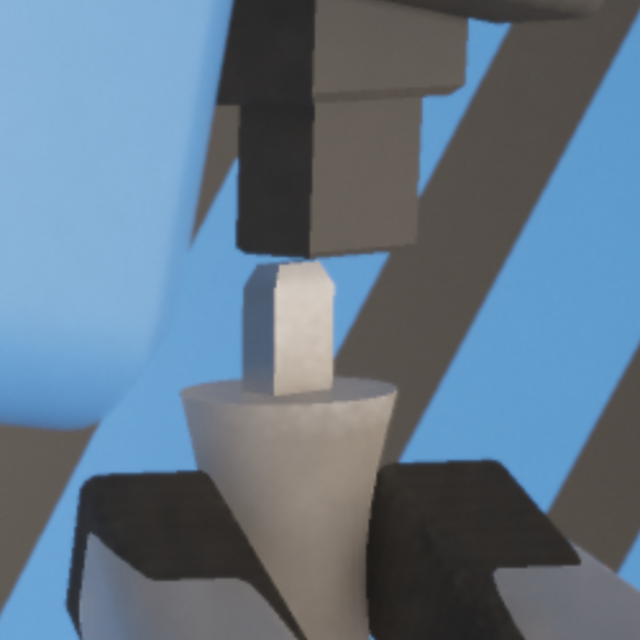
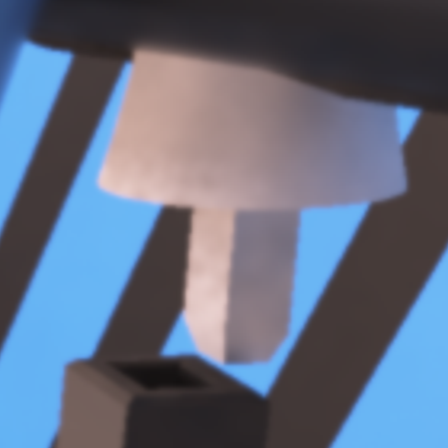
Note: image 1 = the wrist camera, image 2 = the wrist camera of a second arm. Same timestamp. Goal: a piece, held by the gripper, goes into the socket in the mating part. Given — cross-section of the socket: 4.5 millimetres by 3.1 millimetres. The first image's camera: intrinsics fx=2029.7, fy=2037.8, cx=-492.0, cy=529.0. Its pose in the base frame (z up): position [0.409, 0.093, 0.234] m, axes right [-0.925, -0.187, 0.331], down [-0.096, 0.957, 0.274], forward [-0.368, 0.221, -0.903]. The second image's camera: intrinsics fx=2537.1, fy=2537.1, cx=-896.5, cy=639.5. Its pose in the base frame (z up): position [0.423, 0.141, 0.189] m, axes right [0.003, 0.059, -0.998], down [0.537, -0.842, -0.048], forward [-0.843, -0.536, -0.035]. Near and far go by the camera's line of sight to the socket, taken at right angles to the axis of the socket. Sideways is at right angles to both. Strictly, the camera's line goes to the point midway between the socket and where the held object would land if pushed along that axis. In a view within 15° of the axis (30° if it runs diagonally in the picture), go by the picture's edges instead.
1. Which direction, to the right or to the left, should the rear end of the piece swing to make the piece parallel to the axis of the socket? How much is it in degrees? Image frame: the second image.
Right, 1°
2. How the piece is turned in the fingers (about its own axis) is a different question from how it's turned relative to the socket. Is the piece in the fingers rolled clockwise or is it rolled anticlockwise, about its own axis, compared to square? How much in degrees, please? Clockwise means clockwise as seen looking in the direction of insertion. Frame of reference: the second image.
Clockwise, 21°
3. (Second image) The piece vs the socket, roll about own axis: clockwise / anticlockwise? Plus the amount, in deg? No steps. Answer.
0°
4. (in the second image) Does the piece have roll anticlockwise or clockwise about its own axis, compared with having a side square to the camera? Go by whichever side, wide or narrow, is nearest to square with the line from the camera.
Anticlockwise
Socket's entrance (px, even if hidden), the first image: (324, 252)
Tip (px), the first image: (288, 262)
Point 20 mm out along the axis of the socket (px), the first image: (311, 592)
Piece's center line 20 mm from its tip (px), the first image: (284, 595)
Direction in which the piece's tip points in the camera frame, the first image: [-0.06, -0.98, -0.19]
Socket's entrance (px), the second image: (165, 374)
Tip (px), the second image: (232, 356)
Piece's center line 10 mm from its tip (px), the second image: (254, 123)
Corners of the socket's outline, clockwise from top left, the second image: (111, 363), (180, 360), (221, 386), (149, 388)
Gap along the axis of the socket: 0.7 mm
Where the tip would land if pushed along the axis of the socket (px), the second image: (230, 372)
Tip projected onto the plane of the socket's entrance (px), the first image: (288, 250)
